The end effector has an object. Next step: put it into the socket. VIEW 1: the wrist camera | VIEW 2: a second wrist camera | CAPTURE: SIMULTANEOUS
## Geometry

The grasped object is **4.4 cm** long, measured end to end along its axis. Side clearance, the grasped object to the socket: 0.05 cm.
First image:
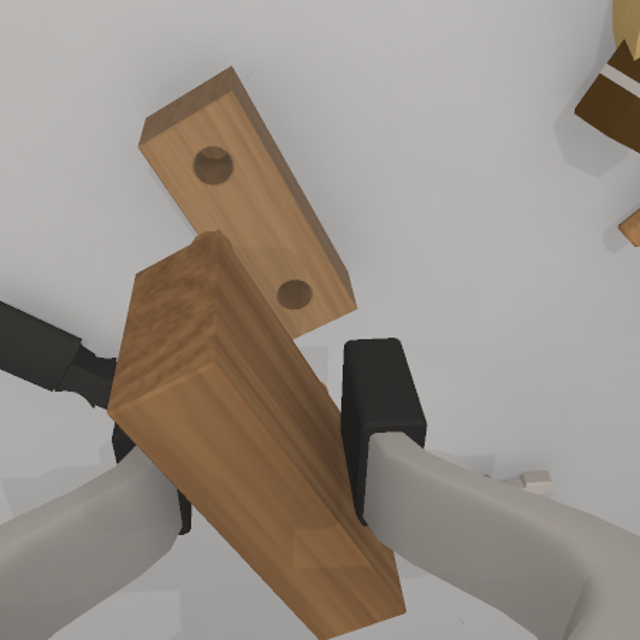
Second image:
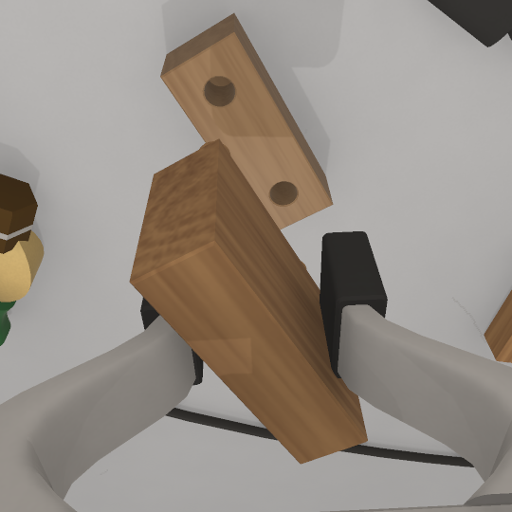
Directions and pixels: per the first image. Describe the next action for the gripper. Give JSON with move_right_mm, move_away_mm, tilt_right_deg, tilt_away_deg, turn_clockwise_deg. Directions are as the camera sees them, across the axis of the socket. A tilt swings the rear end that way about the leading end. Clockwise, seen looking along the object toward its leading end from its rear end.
{"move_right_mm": -0.4, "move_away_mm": 0.0, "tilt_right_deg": 0, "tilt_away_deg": 0, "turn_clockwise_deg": 0}

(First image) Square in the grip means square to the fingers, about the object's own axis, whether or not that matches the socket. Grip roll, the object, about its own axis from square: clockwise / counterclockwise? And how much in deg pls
counterclockwise, 27°
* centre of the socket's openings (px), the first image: (256, 235)
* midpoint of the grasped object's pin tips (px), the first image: (264, 325)
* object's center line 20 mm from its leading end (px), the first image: (269, 401)
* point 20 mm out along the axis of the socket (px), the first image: (259, 285)
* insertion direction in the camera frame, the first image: [-0.03, -0.61, 0.79]
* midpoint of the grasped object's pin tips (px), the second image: (255, 216)
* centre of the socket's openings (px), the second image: (253, 146)
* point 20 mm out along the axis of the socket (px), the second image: (256, 185)
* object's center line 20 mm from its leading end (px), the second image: (259, 274)
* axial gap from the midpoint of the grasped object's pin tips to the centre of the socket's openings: 33.2 mm
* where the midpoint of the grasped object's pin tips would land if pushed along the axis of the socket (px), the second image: (252, 146)
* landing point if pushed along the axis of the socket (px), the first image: (258, 235)
